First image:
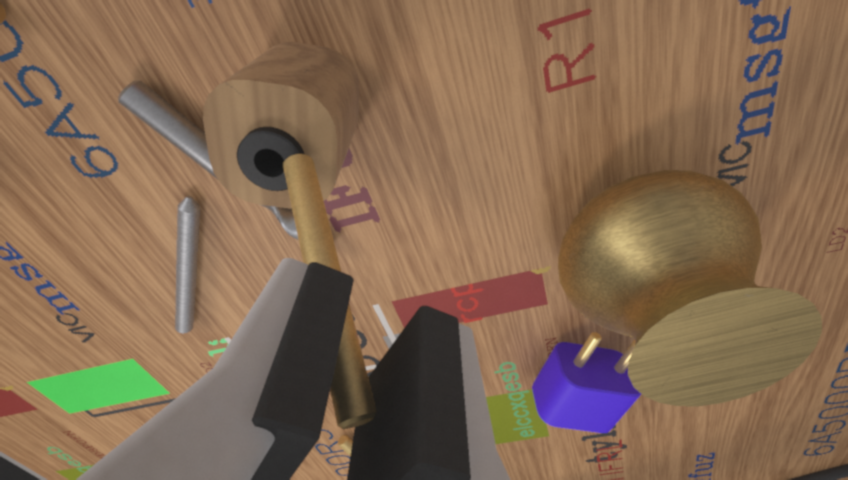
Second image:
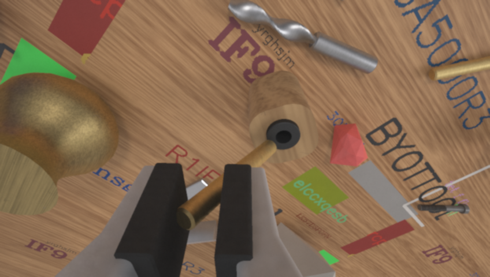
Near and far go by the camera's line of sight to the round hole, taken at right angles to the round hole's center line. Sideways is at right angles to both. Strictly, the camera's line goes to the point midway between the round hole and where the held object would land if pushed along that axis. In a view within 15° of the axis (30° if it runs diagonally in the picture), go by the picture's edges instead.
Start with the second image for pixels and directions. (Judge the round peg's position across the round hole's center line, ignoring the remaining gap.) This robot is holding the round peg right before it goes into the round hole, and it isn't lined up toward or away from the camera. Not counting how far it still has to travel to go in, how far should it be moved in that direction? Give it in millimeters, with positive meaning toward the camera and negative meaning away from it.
+3 mm
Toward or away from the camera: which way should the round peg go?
Toward the camera
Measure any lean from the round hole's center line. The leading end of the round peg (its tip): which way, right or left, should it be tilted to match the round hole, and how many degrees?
Left, 25°
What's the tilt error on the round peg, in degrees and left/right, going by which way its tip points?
25° right
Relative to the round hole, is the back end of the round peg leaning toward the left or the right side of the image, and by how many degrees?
Toward the left side, 25 degrees
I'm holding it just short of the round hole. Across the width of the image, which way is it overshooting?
To the left.
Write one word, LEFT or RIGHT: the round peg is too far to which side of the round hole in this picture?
LEFT
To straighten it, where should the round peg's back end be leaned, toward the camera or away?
It should be leaned away from the camera.
